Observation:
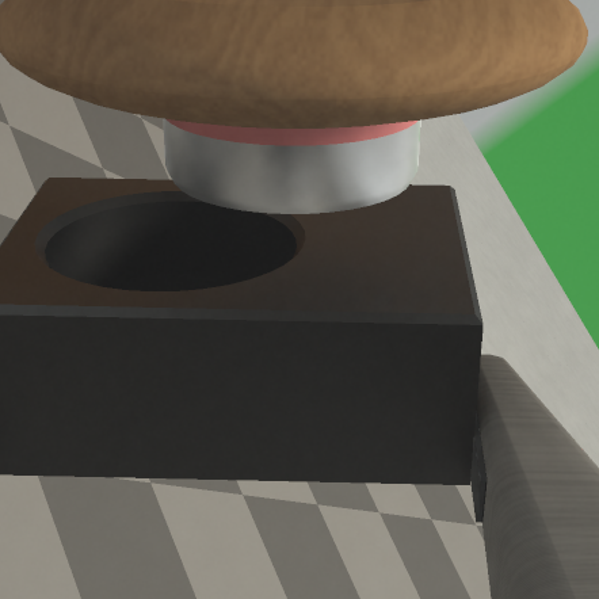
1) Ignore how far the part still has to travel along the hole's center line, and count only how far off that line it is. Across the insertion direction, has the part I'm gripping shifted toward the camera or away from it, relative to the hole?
It has shifted toward the camera.

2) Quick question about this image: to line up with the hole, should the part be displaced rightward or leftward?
It should be displaced leftward.

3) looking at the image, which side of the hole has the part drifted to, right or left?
right
